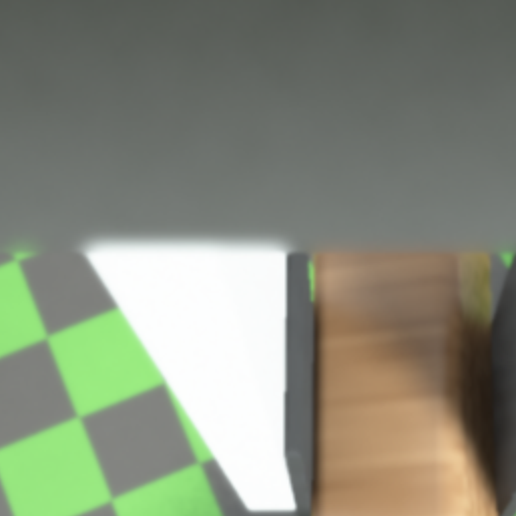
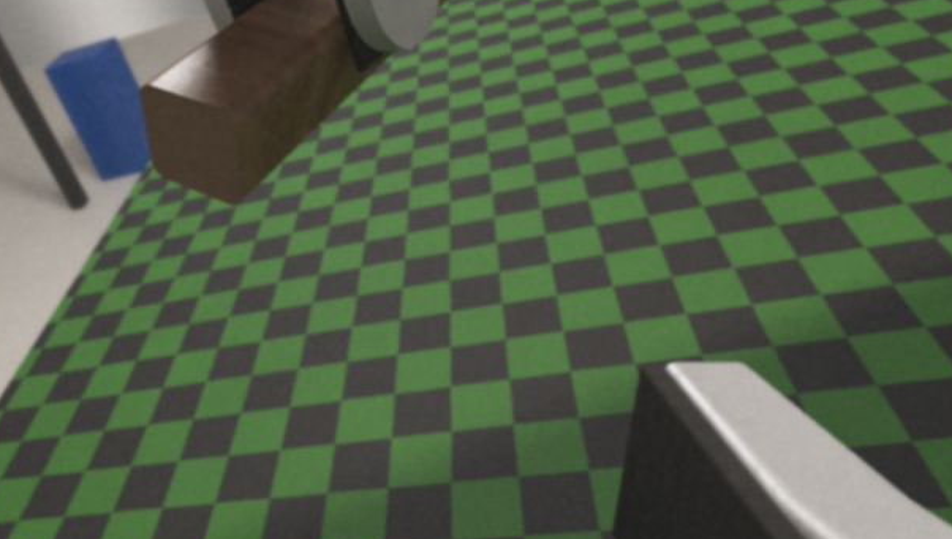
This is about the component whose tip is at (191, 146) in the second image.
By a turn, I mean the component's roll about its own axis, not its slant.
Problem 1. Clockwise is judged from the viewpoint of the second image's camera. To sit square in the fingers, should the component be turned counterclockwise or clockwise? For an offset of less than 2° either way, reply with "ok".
counterclockwise

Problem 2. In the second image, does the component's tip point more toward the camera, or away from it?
toward

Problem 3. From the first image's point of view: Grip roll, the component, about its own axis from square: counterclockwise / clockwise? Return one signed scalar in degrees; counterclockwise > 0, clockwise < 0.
+21

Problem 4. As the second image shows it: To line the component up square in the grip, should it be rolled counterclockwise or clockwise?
counterclockwise
